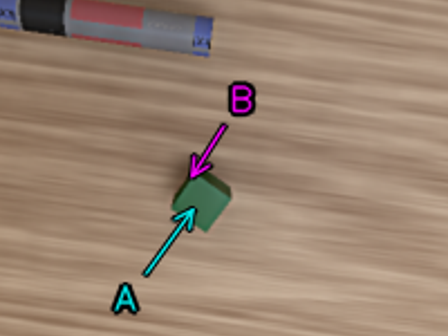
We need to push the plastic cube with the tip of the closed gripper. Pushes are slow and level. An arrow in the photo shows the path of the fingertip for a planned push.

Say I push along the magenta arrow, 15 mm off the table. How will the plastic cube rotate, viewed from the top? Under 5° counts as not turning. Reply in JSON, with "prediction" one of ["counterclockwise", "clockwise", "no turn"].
{"prediction": "counterclockwise"}

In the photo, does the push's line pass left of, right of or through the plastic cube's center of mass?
Left of it

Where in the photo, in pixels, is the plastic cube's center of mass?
[201, 197]

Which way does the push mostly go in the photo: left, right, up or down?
down

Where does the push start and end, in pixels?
From [224, 125] to [192, 176]
